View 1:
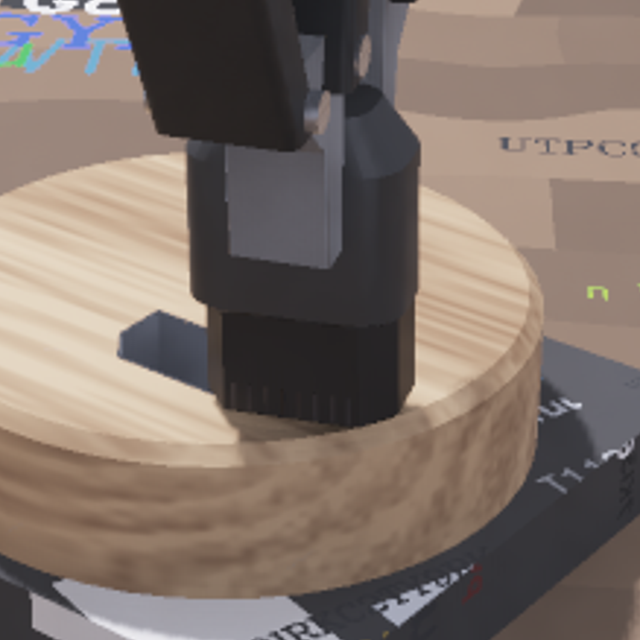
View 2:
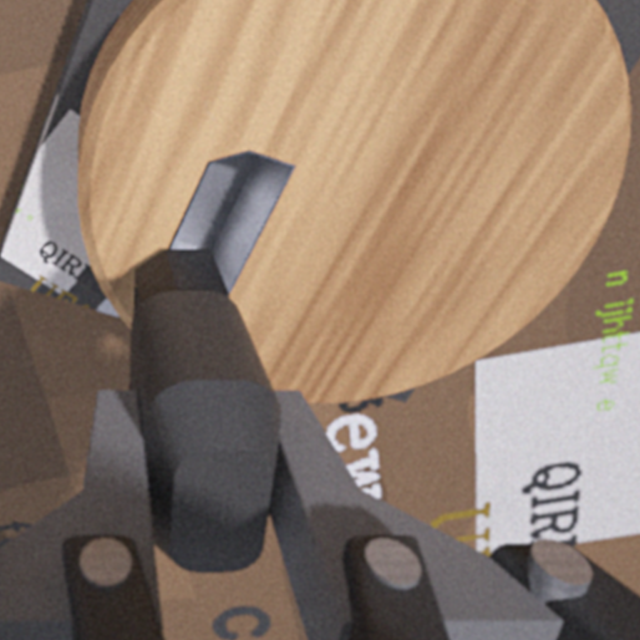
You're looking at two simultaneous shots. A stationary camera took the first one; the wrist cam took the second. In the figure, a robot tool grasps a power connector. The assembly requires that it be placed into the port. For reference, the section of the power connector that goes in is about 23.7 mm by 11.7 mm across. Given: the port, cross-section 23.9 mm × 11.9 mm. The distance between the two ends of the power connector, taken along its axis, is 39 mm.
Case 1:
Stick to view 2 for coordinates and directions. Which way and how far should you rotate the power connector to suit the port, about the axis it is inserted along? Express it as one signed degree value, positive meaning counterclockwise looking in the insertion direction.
-19.6°

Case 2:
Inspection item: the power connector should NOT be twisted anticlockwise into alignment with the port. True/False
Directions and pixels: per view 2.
True

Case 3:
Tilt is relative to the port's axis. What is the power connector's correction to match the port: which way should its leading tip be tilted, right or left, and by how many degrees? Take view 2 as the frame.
Right, 1.6 degrees

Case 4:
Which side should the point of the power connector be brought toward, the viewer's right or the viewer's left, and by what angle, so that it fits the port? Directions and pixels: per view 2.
The viewer's right, 1.6°

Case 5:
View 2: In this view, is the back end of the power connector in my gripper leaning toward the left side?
No

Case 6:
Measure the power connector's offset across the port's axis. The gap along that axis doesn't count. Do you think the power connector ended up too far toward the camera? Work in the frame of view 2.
No

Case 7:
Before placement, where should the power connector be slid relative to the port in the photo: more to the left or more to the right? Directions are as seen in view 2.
It should be slid more to the right.
